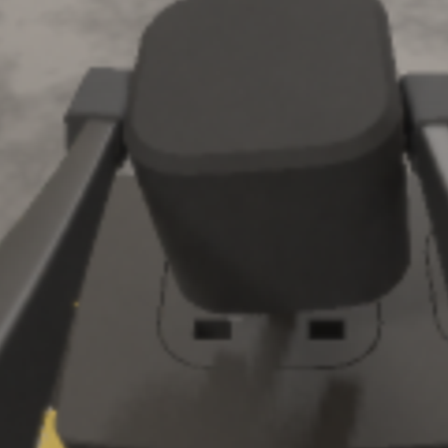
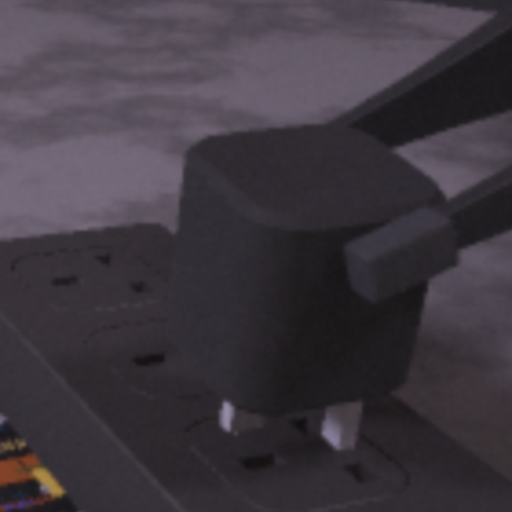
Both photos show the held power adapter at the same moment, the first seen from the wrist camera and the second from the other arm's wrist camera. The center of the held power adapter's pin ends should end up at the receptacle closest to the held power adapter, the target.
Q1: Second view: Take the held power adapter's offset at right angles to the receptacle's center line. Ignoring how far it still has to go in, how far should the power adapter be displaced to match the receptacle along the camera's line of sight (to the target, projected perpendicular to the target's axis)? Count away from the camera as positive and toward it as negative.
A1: -4.2 mm
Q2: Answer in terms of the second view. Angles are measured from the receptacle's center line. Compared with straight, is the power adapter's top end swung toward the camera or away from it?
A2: The top end is swung toward the camera.
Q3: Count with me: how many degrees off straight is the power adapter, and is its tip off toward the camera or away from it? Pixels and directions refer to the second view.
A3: 6 degrees, away from the camera.
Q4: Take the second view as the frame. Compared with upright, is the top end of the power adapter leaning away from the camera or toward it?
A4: toward
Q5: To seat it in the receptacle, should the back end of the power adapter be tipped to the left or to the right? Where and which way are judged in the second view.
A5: left
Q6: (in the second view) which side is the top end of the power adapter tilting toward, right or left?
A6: right
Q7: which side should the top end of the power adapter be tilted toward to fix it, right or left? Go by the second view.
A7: left
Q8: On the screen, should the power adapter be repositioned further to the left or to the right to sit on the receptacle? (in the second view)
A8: It should be repositioned further to the right.
